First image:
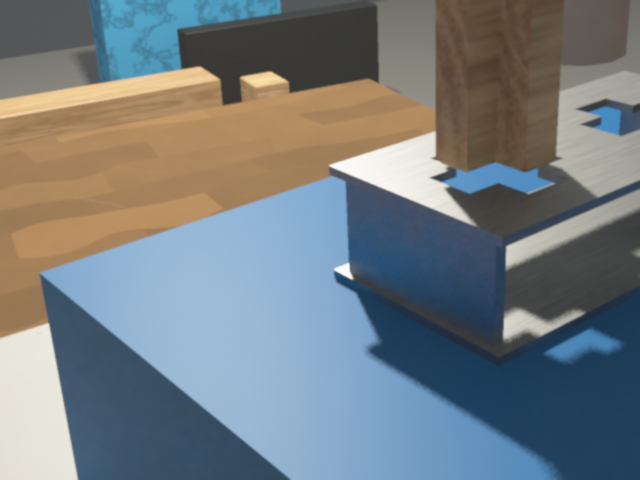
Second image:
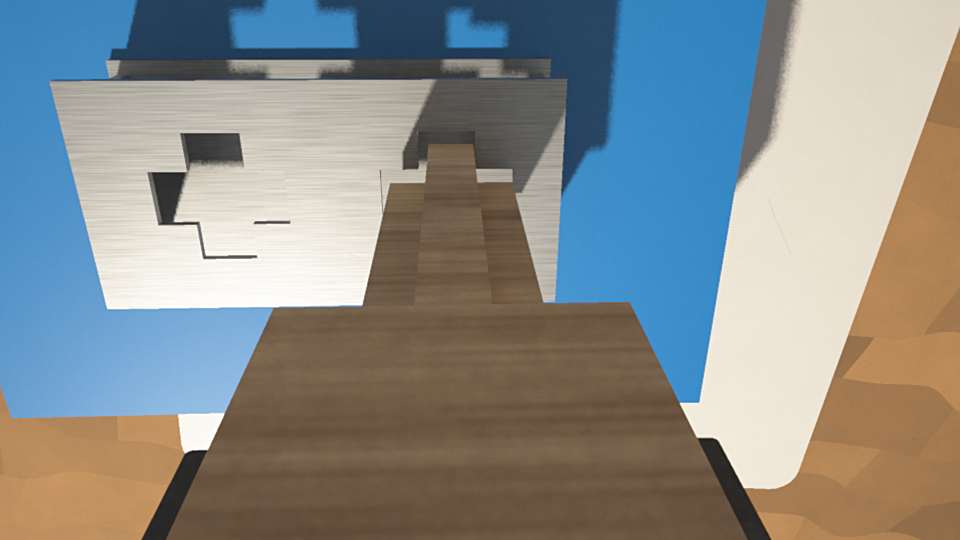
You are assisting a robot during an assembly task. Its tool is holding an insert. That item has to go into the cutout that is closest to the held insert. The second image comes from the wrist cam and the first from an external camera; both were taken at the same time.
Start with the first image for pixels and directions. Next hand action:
It's lined up and straight, so slide it straight in.
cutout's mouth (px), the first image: [496, 167]
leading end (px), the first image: [494, 154]
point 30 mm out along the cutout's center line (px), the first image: [500, 38]
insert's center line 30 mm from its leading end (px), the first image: [497, 23]
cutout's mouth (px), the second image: [447, 196]
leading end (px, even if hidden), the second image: [451, 201]
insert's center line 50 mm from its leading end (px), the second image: [453, 304]
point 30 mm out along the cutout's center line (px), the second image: [447, 247]
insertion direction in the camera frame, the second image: [-0.04, -0.43, 0.90]
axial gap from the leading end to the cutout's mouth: 3.6 mm
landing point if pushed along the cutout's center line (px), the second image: [451, 195]
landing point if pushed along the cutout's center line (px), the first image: [494, 168]
